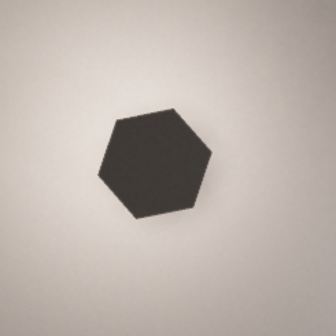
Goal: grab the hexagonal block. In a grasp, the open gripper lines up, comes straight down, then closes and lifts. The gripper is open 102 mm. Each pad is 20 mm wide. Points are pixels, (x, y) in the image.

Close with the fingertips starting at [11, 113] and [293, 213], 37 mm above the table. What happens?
It's held firmly, and lifts cleanly.
